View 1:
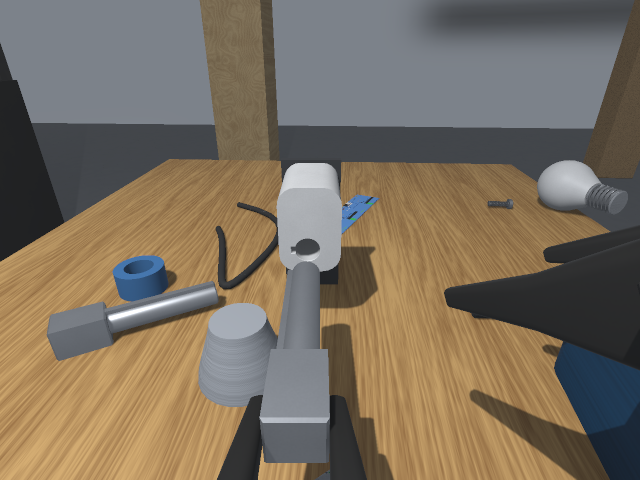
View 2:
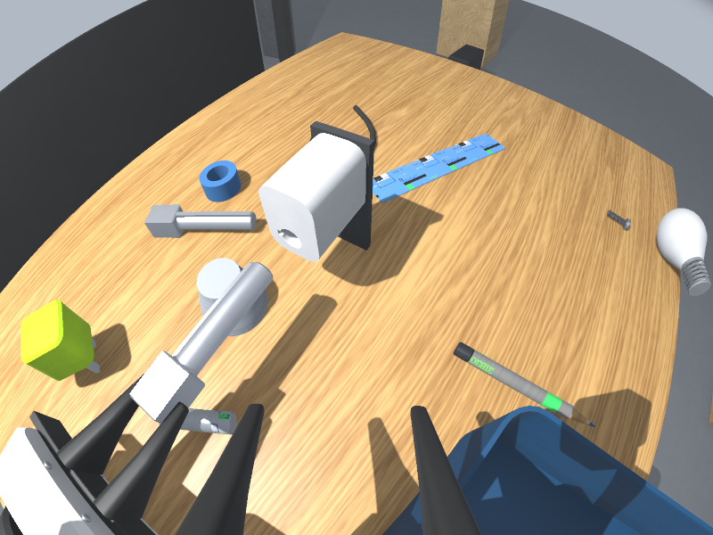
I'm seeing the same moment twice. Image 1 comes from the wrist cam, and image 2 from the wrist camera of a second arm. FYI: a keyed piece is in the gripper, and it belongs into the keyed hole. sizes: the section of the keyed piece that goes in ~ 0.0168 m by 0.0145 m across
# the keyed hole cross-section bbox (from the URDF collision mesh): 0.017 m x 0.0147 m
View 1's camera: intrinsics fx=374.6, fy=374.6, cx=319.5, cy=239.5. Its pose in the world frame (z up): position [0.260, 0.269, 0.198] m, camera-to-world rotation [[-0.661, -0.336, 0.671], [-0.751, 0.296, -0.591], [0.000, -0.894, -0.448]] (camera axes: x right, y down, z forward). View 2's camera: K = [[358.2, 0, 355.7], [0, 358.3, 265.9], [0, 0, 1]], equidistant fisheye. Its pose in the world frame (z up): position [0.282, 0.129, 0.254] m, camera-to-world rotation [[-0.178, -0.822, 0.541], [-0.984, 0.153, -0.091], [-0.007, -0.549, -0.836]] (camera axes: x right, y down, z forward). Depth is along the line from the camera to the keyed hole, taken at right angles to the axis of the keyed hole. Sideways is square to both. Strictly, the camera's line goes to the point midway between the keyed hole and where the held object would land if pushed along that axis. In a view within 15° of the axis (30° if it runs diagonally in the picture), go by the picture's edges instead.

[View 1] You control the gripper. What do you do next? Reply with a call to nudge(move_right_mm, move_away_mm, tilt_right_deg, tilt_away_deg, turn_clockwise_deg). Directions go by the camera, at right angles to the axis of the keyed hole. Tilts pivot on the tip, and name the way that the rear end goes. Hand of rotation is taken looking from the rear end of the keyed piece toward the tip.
nudge(0.0, 0.0, 0, 0, 0)

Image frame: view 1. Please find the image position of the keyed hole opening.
(307, 250)

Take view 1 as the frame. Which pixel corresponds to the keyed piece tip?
(306, 272)

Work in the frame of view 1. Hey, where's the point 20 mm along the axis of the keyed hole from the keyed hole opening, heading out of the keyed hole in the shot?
(306, 267)

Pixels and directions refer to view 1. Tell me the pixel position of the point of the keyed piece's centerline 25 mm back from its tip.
(304, 299)

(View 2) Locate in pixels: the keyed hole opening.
(290, 238)

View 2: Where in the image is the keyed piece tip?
(263, 270)

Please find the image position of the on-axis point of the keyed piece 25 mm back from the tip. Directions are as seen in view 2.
(235, 304)

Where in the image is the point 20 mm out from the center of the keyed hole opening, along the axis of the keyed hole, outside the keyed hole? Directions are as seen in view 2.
(269, 263)

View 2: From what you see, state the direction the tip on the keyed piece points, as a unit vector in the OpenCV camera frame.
[0.52, -0.72, 0.47]

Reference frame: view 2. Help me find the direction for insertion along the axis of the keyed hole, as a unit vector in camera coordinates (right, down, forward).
[0.52, -0.72, 0.47]

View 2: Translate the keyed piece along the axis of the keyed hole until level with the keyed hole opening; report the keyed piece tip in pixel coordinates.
(290, 238)

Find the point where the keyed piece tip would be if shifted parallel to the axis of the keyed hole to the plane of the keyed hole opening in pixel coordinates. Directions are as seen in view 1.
(307, 250)
